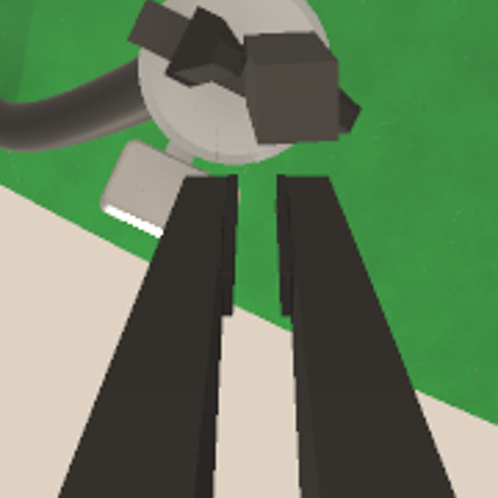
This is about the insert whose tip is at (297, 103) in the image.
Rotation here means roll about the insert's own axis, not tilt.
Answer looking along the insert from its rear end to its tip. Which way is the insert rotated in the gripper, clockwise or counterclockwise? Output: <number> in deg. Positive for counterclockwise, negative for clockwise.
-30
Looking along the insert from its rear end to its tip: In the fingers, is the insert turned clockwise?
Yes
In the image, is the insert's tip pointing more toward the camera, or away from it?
Toward
